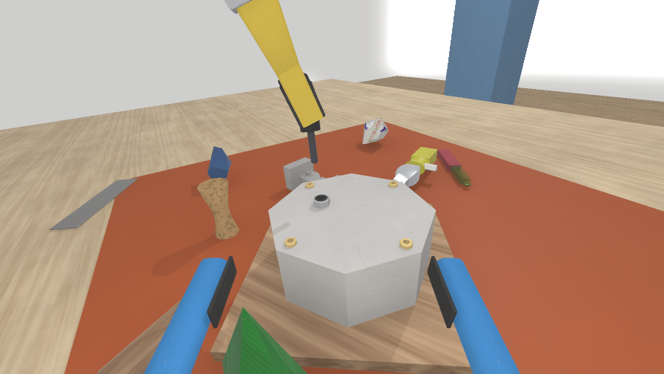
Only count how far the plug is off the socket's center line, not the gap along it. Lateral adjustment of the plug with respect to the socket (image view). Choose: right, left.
Right

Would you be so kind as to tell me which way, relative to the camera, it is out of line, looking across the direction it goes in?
Away from the camera

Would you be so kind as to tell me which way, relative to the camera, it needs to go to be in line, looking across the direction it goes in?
Toward the camera

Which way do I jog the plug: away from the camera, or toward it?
toward

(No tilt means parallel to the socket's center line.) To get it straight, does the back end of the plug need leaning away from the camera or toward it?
Toward the camera

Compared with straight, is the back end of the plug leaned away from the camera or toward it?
Away from the camera
